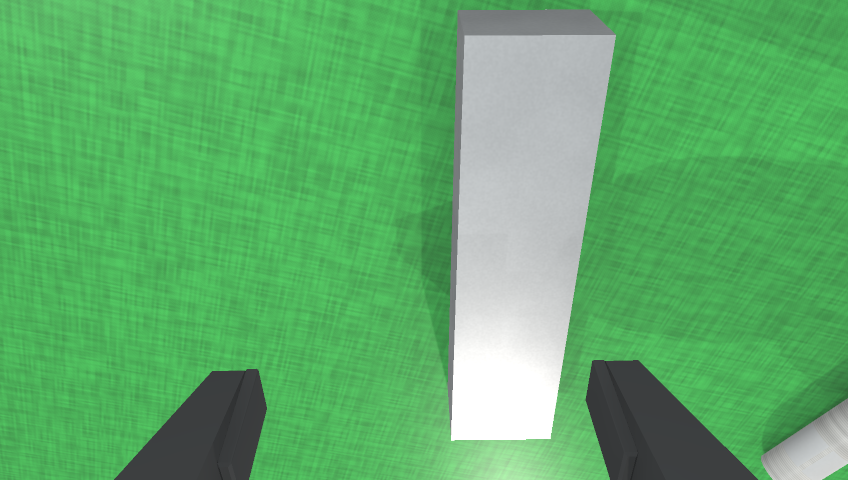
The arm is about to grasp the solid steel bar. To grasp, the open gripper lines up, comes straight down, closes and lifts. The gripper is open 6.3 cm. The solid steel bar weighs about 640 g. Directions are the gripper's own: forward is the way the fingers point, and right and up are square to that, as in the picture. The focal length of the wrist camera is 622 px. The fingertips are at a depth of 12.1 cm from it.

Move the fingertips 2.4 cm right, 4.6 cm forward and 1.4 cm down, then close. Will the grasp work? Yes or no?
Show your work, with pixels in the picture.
Open fingertips: [395, 296] and [630, 290]
Their height above the table: 1.7 cm
Way in: clear.
The fingers overlap it by 0.5 cm from their tips.
Width at the pads: 3.0 cm
Once gripped, the pads press on it head-on.
Weight: about 640 g
Center of mass: [510, 255], 0.8 cm horizontally from the middle of where it's gripped
The pads can hold that.
Answer: Yes
